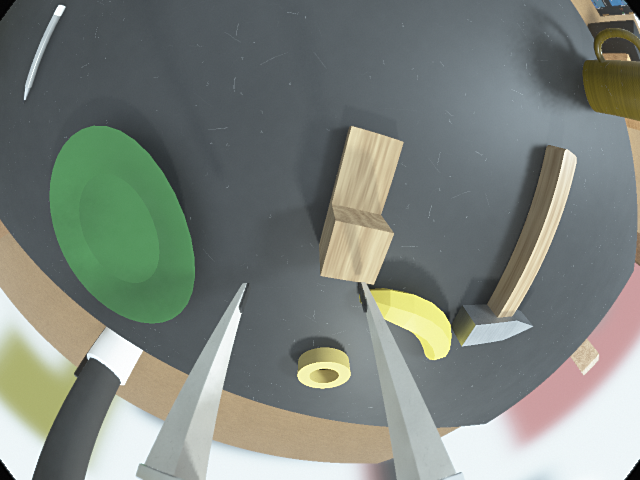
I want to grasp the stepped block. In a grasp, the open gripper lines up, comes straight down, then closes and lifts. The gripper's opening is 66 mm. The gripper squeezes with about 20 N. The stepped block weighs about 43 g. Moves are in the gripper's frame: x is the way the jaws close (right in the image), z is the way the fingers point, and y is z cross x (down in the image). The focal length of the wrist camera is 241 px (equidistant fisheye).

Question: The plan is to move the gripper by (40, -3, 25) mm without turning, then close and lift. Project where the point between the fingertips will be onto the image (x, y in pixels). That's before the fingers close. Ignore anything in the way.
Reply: (361, 258)

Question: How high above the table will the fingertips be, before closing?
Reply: 19 mm

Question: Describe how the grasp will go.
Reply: It's held firmly, and lifts cleanly.

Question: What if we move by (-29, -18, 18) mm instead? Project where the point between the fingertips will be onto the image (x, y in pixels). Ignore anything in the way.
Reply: (257, 246)

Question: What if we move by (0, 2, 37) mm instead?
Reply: (305, 258)
